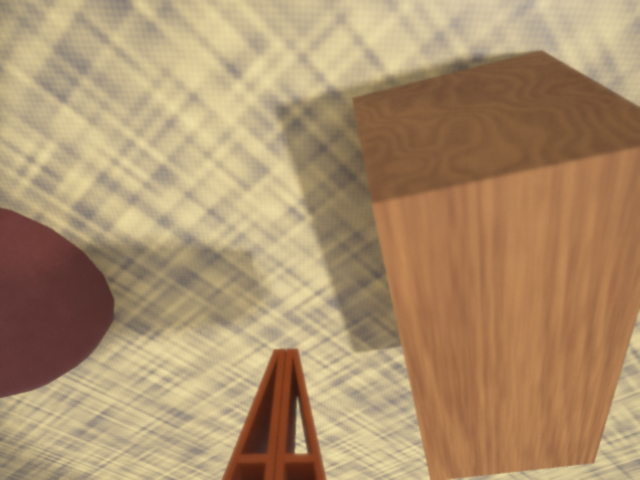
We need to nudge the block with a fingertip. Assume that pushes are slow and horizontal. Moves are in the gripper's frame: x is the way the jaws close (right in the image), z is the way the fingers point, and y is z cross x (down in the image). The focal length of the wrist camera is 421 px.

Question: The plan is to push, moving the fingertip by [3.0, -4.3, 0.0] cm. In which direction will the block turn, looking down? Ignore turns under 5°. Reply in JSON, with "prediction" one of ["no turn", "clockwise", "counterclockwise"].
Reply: {"prediction": "clockwise"}

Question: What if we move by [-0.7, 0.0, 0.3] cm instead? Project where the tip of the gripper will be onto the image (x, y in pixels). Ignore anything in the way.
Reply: [260, 360]

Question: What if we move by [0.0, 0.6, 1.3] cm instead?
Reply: [292, 341]
